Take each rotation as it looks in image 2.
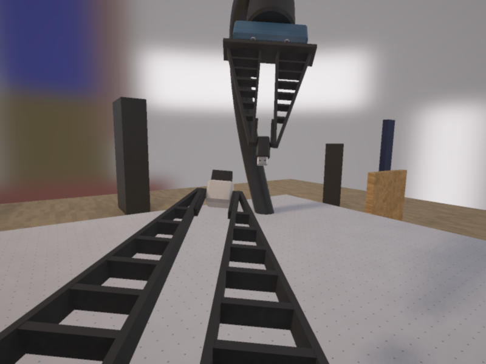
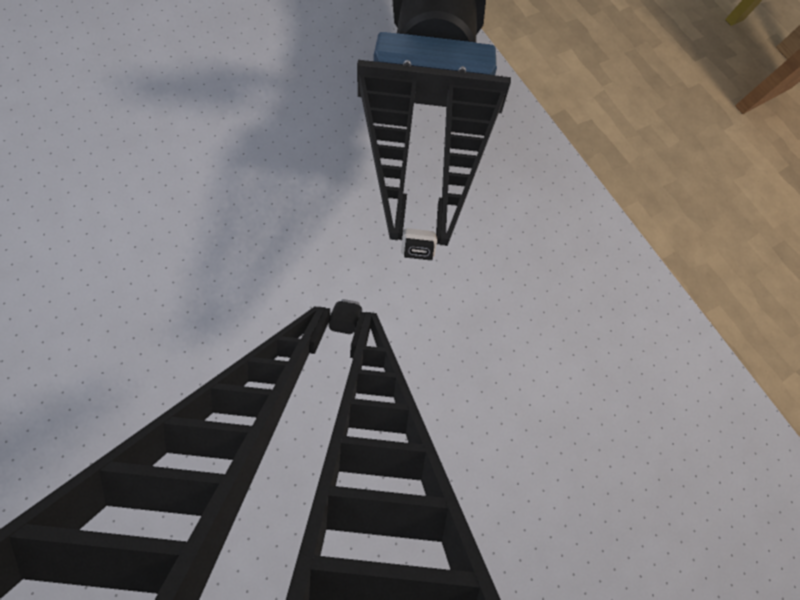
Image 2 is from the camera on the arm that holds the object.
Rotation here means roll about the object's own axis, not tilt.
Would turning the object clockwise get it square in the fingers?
No

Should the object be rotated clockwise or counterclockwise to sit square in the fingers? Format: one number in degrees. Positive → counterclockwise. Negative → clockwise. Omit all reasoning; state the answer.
5
